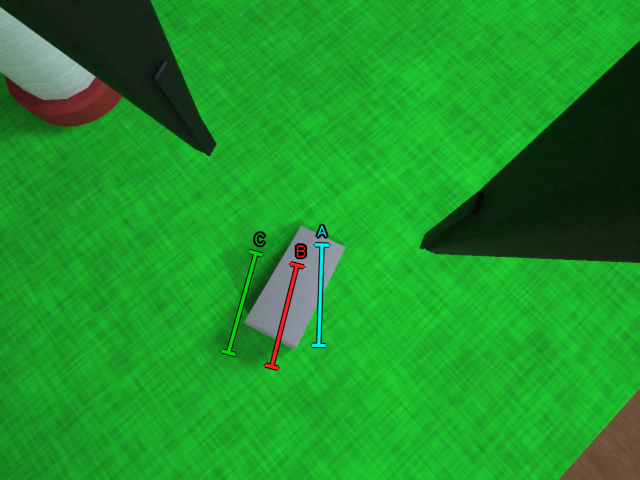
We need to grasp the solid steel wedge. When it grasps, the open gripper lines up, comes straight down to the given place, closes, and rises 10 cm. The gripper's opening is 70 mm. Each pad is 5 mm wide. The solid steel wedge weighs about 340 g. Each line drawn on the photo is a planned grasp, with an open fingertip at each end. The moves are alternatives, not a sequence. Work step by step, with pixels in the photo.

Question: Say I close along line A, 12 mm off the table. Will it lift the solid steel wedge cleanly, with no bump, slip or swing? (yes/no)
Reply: Open fingertips: (318, 345) and (322, 245)
Way in: clear.
The fingers overlap it by 5 mm from their tips.
They meet a corner or a slope.
That's too steep for friction to hold.
Answer: no

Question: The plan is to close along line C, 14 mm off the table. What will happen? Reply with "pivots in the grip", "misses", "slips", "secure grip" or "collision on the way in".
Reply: Open fingertips: (228, 352) and (255, 253)
Way in: clear.
Between the pads: nothing. They close 5 mm to the side of it.
Answer: misses
